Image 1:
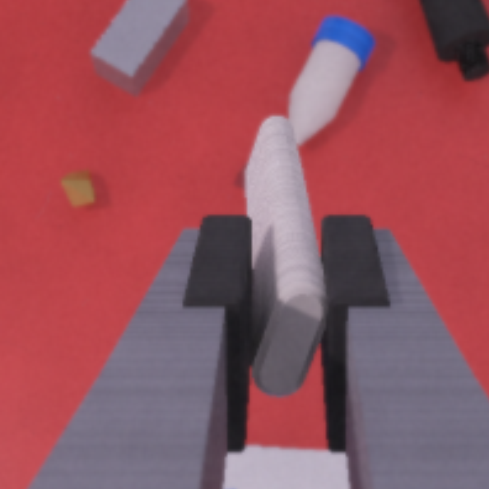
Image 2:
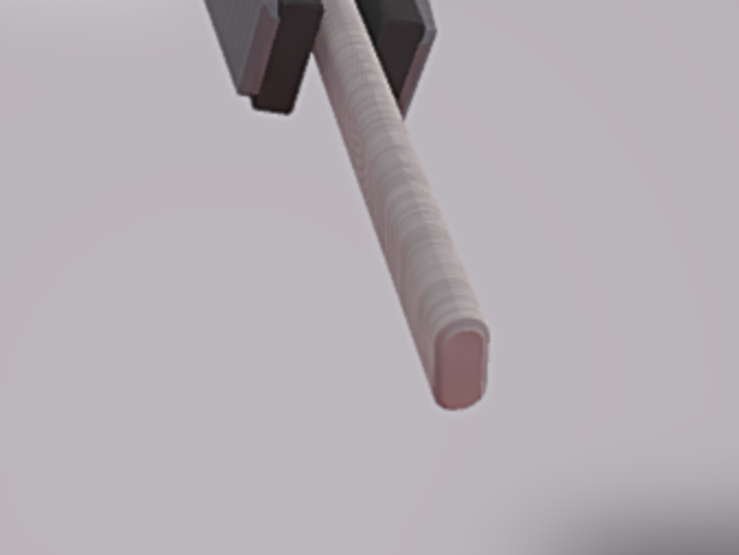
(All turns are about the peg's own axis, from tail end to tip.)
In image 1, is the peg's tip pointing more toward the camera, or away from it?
Away

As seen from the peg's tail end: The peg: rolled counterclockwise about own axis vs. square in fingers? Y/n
No

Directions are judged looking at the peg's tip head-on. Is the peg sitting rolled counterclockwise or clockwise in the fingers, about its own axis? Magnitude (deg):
19° counterclockwise

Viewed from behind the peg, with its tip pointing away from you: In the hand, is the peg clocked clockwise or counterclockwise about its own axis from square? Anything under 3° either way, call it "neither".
Clockwise

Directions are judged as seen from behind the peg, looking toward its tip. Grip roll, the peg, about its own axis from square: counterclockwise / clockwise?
Clockwise
